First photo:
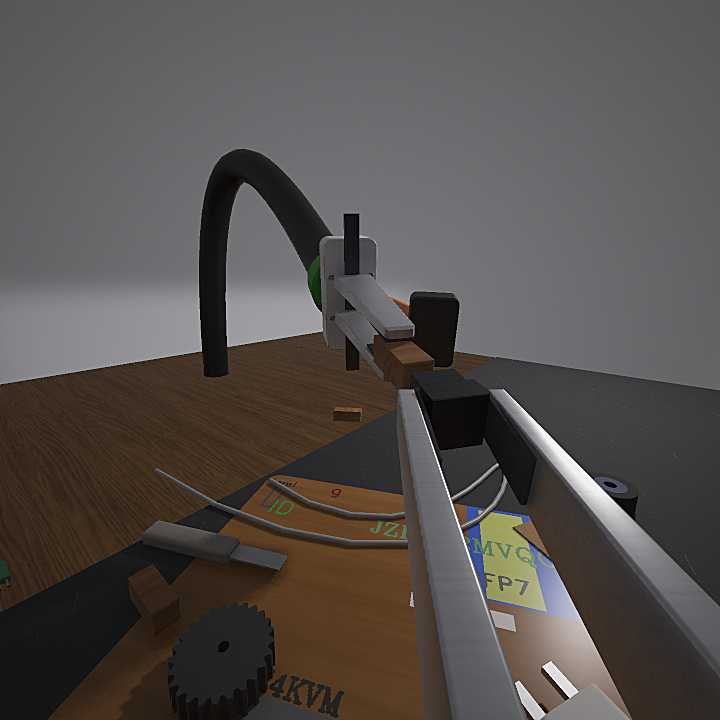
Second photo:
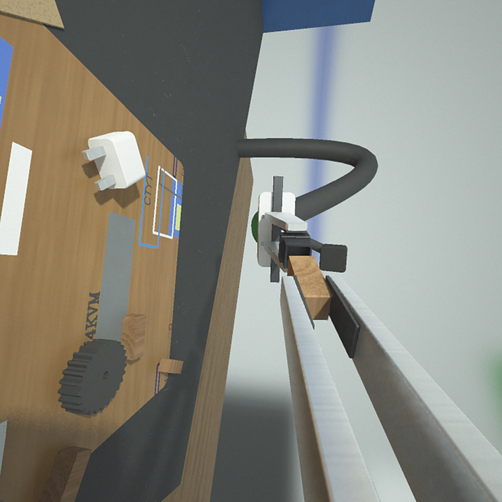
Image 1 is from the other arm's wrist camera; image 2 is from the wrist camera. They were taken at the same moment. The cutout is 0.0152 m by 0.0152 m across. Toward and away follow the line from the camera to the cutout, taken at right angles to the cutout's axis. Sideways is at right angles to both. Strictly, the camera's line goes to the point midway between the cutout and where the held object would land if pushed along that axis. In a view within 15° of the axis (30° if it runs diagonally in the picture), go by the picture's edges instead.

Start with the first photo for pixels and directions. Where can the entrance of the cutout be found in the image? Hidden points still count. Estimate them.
(430, 390)
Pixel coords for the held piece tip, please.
(418, 377)
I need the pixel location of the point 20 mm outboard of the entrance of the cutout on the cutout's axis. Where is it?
(413, 369)
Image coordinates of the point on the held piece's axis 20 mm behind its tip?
(400, 360)
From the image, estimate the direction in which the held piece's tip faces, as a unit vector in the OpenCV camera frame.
[0.29, 0.36, -0.89]
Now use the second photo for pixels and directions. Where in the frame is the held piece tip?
(299, 266)
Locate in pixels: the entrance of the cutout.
(298, 257)
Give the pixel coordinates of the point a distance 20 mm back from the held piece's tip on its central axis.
(306, 285)
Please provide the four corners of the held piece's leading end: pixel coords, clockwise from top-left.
(289, 256), (312, 256), (309, 275), (287, 275)
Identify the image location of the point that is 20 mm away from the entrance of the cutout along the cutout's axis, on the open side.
(304, 270)
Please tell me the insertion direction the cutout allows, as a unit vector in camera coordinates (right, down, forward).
[0.00, -0.36, 0.93]
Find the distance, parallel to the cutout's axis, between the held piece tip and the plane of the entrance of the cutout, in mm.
15 mm
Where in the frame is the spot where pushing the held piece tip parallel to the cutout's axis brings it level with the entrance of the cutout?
(295, 256)
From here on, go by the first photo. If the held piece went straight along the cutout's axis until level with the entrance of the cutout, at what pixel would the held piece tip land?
(432, 394)
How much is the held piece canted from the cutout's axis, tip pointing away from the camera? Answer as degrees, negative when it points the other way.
+3.3
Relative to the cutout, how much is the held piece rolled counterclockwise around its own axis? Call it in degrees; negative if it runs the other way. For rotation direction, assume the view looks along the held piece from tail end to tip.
0.0
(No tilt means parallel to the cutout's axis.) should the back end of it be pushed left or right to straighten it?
right
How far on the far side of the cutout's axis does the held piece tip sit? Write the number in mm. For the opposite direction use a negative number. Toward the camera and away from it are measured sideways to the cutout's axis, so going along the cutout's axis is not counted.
+2
